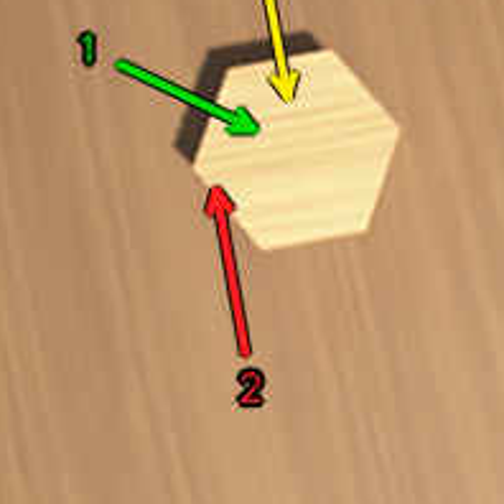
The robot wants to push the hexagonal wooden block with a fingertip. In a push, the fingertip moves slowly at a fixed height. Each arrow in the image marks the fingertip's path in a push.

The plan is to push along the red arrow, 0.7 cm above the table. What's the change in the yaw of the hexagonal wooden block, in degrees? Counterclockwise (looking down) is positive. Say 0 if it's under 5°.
-35
